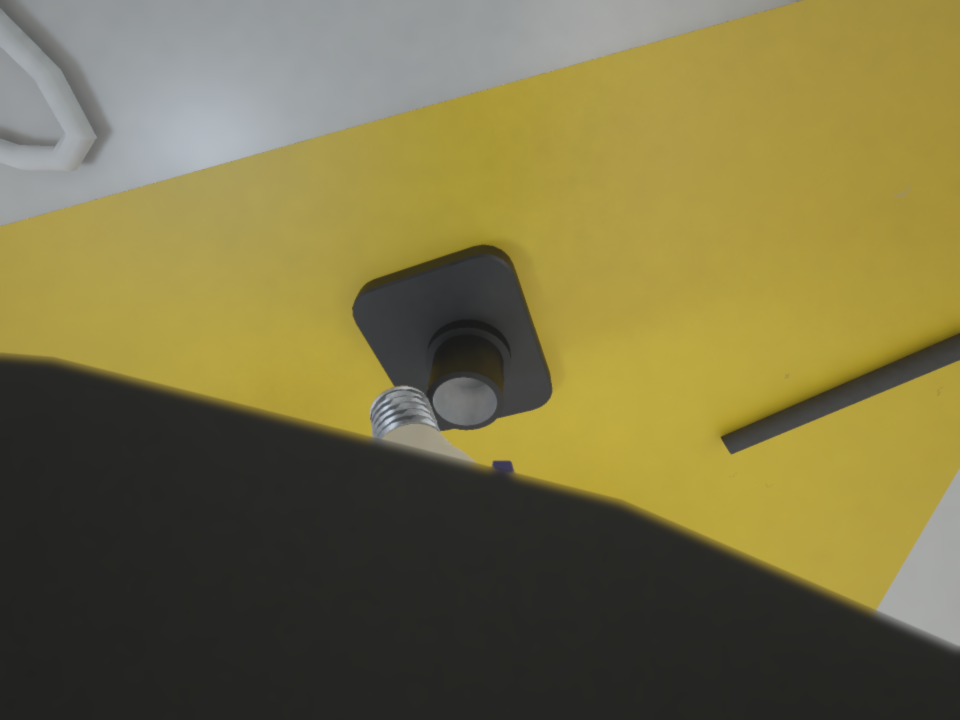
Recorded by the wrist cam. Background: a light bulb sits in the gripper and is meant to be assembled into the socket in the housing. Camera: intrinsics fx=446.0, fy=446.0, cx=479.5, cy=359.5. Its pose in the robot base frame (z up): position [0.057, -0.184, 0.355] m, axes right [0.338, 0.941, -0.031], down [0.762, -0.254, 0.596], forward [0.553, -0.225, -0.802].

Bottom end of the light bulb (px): (399, 408)
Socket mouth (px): (464, 402)
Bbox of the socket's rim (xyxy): [433, 377, 496, 425]
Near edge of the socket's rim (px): (470, 378)
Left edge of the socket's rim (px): (433, 397)
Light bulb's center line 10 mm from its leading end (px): (407, 437)
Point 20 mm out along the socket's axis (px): (459, 470)
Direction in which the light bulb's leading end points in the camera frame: [-0.30, -0.52, 0.80]
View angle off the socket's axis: 42°
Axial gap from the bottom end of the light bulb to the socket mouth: 3 mm
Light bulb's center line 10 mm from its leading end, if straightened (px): (391, 441)
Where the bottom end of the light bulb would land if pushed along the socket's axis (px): (402, 398)
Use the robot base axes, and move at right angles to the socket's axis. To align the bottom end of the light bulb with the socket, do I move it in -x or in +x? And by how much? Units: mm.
6 mm +x
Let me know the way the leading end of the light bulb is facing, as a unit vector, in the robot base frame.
[-0.06, -0.33, -0.94]
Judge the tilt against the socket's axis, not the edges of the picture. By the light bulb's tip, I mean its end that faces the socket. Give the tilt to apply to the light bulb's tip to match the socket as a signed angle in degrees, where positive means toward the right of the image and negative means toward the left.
+18°
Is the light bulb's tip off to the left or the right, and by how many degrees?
The left, 18°
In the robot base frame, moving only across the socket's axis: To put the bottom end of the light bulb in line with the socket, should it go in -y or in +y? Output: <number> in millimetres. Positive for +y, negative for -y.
14
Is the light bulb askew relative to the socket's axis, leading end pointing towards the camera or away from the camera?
Away
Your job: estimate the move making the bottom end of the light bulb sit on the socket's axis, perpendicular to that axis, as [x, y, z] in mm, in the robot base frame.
[5.7, 13.6, 0.0]
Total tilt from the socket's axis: 20°
